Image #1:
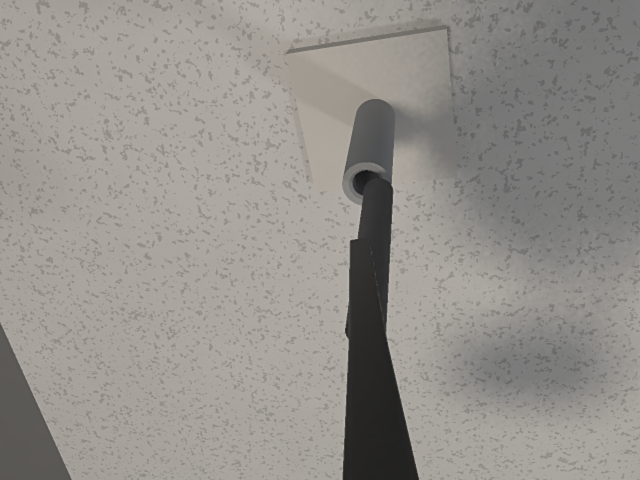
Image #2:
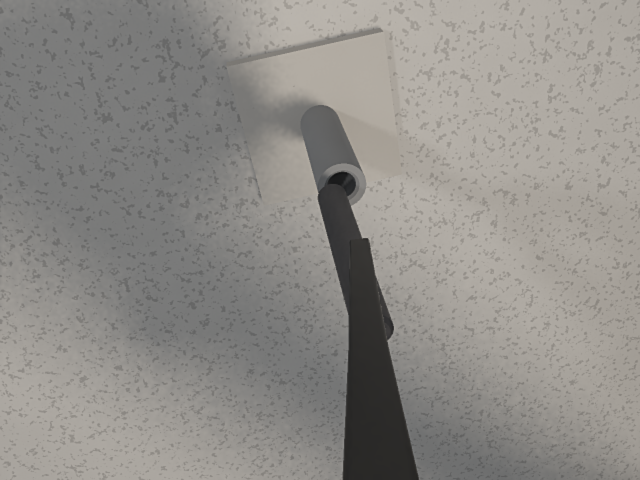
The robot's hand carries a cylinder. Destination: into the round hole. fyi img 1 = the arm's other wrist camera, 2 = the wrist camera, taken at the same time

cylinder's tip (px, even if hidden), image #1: x=378, y=189
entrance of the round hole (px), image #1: x=366, y=184
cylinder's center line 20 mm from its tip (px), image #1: x=375, y=224
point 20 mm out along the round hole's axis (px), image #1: x=362, y=217
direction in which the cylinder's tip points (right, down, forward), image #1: [0.12, -0.54, 0.83]
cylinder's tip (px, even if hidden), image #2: x=331, y=195
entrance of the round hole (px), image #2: x=342, y=186
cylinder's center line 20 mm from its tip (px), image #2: x=341, y=228
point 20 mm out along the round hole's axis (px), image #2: x=352, y=217
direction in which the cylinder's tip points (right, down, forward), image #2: [-0.12, -0.51, 0.85]
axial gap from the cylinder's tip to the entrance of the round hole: 4.3 mm
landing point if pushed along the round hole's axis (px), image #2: x=329, y=189
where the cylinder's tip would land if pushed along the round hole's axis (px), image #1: x=379, y=183

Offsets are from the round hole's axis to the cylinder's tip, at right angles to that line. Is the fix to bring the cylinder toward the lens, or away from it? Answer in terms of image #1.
Away from the lens, 1.0 mm.

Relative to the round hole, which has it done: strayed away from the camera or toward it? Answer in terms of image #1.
toward

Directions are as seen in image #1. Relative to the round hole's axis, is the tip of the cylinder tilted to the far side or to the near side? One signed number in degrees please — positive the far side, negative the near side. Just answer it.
0

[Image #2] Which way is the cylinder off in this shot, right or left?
It's off to the left.
